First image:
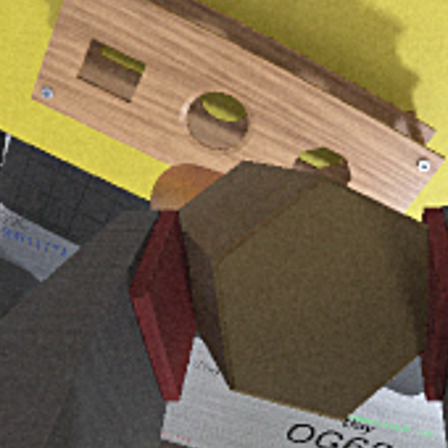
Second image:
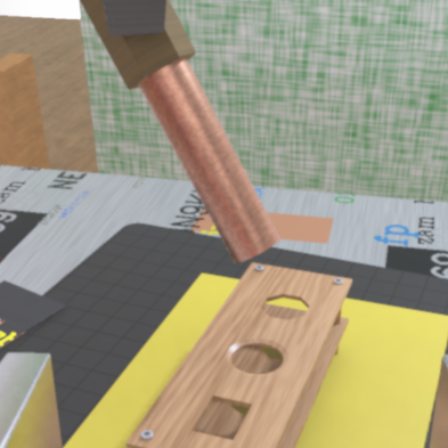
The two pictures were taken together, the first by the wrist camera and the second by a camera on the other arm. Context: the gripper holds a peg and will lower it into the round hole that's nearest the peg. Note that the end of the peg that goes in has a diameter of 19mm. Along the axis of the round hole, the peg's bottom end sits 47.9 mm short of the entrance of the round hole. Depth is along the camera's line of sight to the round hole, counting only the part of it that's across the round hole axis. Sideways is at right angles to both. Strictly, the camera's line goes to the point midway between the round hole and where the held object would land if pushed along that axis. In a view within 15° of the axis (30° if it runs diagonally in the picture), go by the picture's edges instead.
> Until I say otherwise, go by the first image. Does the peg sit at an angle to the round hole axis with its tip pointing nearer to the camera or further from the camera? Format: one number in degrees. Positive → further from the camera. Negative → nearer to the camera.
32
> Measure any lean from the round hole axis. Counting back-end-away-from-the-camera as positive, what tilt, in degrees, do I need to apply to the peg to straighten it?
32 degrees
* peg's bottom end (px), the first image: (186, 199)
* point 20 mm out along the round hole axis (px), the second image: (257, 314)
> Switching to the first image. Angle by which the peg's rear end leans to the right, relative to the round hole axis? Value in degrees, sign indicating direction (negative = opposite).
10
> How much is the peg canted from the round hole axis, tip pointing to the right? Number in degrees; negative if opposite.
-10
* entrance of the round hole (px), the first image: (216, 122)
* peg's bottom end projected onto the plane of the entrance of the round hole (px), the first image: (217, 122)
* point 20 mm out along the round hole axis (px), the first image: (205, 150)
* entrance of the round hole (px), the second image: (257, 356)
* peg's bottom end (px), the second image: (257, 250)
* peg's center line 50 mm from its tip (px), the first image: (224, 227)
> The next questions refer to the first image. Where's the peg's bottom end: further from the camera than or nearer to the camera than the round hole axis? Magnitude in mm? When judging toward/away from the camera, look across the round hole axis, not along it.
nearer, 0.2 mm
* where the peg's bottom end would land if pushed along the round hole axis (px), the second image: (256, 356)
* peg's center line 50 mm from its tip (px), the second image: (191, 125)
